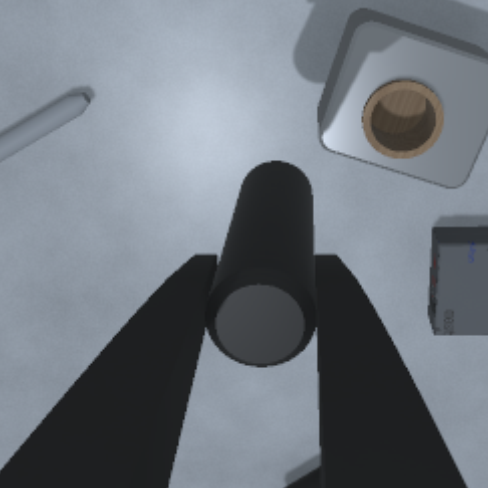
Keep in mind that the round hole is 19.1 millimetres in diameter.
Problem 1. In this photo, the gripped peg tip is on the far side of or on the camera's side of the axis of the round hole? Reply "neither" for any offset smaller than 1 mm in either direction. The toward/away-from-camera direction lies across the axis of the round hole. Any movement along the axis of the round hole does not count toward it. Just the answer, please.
Far side
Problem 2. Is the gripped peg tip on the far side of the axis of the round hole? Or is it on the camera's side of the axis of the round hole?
Far side
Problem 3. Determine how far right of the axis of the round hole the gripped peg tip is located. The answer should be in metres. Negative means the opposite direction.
-0.0366
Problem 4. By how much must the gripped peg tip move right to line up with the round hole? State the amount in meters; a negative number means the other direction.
0.0366
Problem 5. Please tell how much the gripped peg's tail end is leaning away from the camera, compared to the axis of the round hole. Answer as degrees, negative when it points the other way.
-4.0
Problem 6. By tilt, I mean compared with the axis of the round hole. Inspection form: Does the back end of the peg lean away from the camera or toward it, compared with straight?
The back end leans 4.0° toward the camera.
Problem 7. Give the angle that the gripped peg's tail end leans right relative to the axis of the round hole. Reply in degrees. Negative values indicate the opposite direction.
1.0
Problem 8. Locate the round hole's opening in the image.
(403, 121)
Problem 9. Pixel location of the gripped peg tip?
(276, 192)
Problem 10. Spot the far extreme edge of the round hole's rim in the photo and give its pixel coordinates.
(406, 151)
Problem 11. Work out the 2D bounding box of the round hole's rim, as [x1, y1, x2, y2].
[370, 89, 436, 151]
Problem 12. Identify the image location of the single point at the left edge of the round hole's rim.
(370, 125)
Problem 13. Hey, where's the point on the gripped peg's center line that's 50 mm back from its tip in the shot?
(265, 285)
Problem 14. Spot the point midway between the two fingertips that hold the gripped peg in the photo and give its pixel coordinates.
(266, 265)
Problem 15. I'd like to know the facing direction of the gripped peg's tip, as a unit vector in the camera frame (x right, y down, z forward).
[0.00, -0.26, 0.97]
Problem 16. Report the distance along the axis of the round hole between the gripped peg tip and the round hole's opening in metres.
0.0301 m
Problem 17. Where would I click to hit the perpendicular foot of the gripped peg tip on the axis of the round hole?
(419, 157)
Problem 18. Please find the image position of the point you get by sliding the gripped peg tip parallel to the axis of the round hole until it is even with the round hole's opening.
(281, 152)
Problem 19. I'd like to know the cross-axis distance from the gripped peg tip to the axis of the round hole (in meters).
0.0369 m
